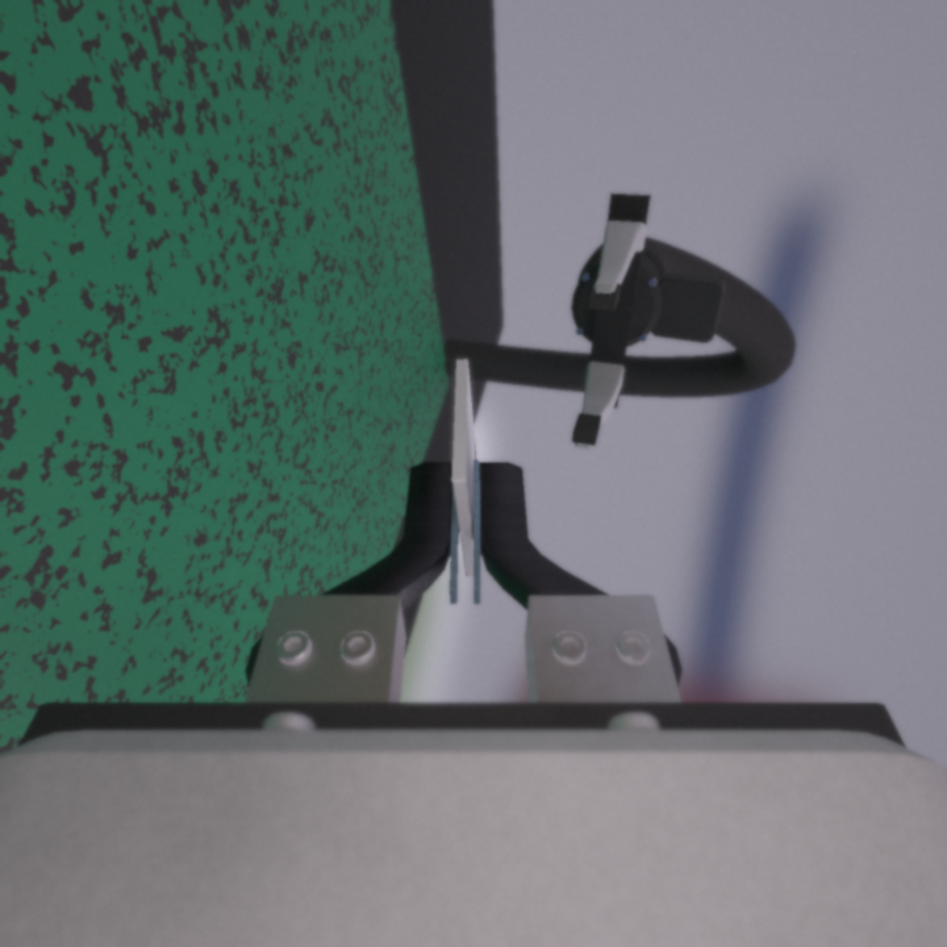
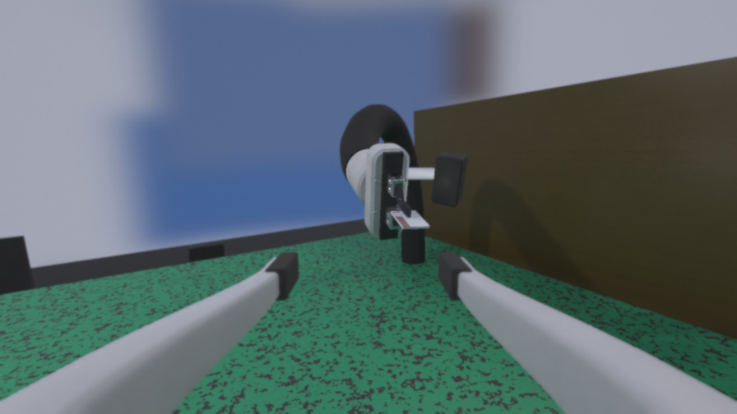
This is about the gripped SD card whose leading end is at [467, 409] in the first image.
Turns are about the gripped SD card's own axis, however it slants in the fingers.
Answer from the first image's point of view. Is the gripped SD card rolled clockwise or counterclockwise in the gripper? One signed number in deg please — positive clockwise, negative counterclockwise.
-4
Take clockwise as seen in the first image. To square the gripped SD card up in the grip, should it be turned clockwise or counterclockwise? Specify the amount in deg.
4° clockwise
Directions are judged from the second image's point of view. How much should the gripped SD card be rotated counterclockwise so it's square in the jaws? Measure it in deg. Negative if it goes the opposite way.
4
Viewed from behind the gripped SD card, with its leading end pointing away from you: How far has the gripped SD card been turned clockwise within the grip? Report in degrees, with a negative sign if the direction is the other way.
-4
